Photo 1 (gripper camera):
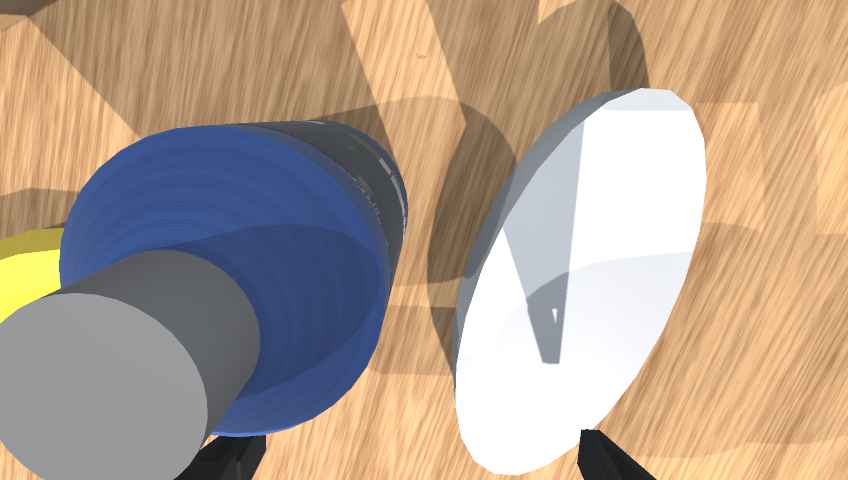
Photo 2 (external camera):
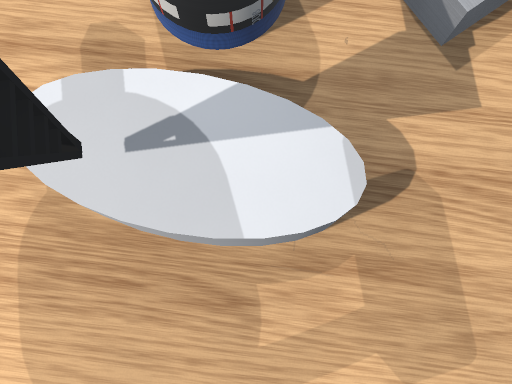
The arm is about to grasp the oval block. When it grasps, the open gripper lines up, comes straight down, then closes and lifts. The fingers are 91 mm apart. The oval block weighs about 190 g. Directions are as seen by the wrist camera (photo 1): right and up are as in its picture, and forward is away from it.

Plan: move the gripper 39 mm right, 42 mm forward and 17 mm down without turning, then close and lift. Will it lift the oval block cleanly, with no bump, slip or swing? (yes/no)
no
